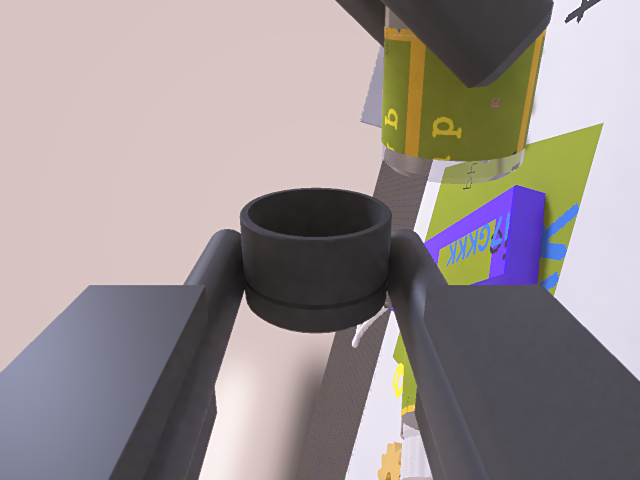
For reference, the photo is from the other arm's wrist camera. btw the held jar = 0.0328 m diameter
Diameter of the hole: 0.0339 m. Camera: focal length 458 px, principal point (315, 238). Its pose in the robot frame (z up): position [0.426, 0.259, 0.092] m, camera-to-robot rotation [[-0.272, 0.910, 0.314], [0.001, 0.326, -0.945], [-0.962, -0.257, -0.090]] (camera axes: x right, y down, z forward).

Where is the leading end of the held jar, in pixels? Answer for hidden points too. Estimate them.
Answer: (448, 162)
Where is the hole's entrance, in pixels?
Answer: (315, 209)
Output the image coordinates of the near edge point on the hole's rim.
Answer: (304, 236)
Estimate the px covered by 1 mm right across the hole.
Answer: 4.0
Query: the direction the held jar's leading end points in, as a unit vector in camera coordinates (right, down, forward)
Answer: [0.04, 0.89, 0.46]
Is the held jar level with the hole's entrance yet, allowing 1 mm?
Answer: no
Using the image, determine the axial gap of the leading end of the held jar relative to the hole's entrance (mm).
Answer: 12 mm
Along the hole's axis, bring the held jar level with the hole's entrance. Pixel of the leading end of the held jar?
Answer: (443, 207)
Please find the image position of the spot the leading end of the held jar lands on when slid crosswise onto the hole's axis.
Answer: (315, 164)
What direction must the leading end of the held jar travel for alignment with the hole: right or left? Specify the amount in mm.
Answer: left, 32 mm
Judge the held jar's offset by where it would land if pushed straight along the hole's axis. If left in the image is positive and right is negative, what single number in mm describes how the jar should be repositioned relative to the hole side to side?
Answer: +32 mm
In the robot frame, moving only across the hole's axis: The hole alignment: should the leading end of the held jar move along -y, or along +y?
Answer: +y
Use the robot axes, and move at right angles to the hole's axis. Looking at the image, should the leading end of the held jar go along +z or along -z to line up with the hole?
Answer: +z
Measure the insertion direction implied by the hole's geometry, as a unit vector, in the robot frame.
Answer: [0.96, -0.08, -0.27]
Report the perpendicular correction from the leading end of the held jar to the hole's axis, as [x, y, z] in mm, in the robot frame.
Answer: [9.0, 1.9, 31.1]
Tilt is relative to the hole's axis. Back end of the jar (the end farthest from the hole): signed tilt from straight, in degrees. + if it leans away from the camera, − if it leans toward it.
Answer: -4°
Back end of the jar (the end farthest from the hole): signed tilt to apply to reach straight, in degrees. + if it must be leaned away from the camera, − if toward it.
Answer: 4°
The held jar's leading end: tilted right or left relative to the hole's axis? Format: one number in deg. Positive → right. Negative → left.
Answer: 1
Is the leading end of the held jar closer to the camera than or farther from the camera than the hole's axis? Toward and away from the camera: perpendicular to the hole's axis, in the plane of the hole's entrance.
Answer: farther
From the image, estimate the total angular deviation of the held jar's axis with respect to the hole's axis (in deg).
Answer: 4 deg
